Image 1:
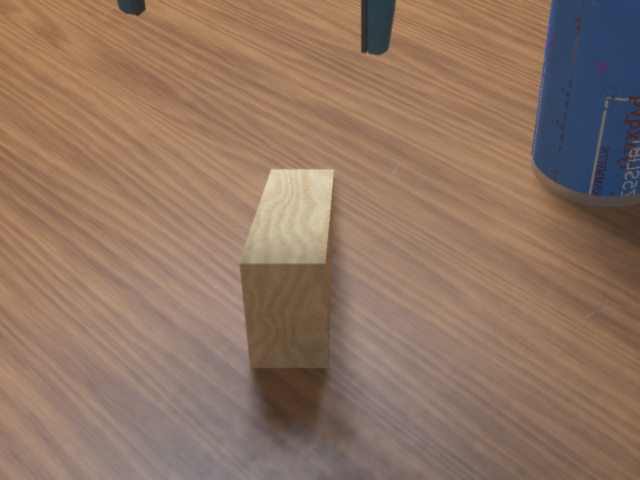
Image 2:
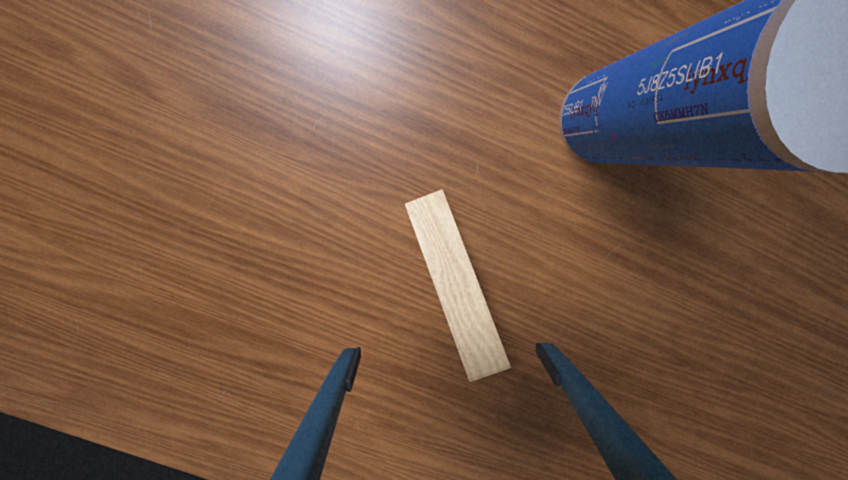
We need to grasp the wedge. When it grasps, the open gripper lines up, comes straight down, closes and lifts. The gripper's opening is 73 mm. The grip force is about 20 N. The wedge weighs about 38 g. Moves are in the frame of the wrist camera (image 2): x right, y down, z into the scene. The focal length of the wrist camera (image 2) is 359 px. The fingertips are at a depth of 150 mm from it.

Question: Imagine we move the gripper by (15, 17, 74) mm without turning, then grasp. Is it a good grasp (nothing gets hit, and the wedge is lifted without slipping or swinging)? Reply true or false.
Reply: true

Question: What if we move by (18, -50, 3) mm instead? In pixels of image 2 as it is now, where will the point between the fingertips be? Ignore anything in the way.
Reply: (489, 230)

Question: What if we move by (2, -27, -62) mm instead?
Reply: (474, 315)

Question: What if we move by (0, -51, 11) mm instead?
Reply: (446, 228)

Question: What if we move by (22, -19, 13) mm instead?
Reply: (494, 299)
